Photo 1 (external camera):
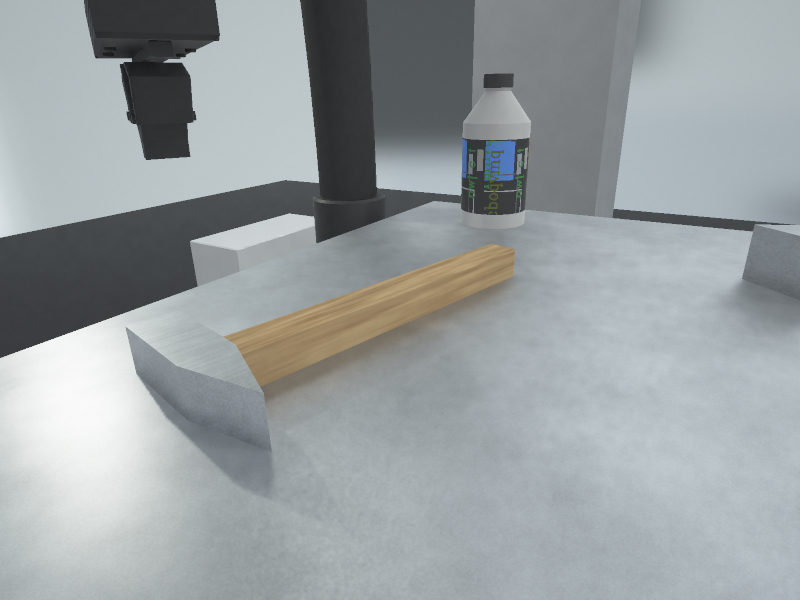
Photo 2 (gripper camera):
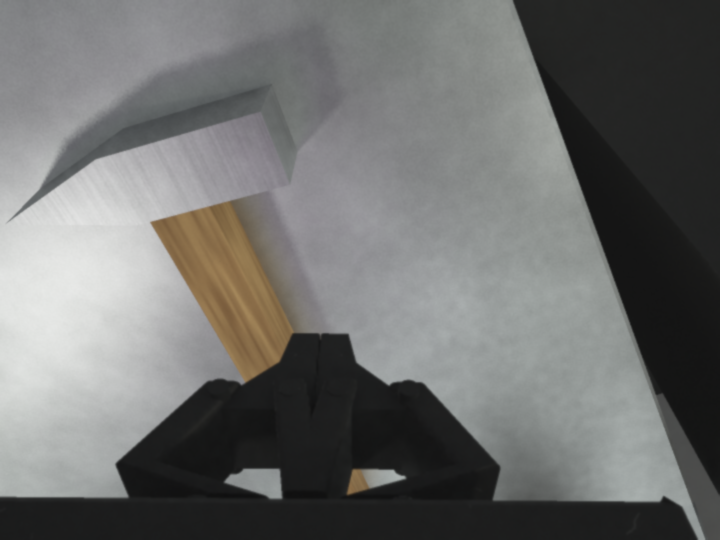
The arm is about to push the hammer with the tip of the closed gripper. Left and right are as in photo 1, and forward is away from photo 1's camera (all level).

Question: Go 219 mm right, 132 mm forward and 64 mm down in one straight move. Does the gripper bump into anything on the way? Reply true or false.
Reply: false
